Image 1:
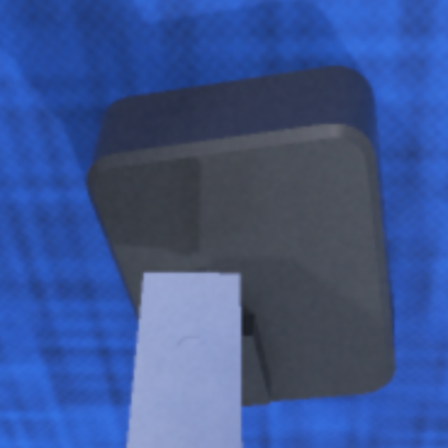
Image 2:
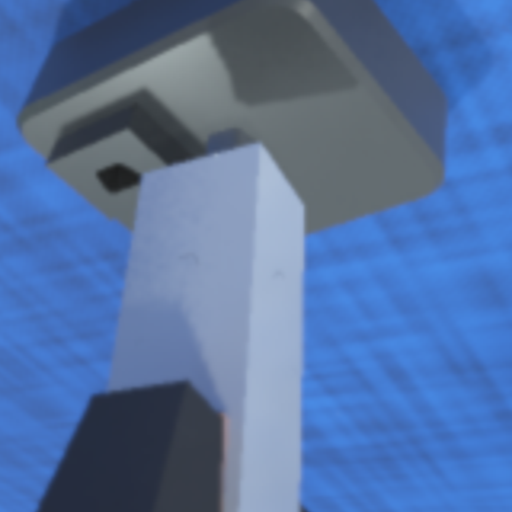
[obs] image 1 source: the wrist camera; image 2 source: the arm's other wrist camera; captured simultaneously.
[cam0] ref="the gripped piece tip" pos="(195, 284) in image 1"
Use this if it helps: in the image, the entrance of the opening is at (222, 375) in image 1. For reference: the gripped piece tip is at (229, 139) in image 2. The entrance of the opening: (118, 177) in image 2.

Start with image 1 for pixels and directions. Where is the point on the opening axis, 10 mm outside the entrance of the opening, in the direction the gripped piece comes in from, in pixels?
(216, 424)
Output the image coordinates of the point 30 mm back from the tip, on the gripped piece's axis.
(188, 437)
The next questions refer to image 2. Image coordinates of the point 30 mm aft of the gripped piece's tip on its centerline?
(209, 369)
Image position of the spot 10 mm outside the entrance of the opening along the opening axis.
(96, 239)
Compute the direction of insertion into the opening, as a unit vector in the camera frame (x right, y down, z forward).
[0.14, -0.71, 0.68]
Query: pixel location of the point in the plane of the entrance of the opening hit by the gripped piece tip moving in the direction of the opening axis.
(230, 135)
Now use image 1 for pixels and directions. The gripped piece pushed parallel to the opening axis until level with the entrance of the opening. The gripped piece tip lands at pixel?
(195, 281)
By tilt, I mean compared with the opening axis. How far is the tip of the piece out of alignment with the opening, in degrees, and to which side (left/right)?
4 degrees, left
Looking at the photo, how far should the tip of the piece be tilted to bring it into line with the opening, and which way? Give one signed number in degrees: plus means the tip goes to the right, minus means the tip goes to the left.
4°
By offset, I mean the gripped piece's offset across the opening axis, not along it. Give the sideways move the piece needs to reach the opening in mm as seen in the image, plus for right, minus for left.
+5.5 mm
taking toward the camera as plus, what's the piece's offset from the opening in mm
+17.6 mm
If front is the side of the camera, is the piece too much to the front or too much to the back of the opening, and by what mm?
Too much to the front, 17.6 mm.
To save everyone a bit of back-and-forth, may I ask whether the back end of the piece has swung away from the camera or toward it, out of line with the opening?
Toward
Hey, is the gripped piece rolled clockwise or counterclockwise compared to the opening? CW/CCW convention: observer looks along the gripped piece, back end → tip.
Clockwise
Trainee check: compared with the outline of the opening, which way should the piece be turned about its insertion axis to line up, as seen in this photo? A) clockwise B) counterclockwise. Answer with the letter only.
B
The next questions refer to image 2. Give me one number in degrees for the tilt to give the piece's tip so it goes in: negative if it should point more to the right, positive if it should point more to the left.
-7°
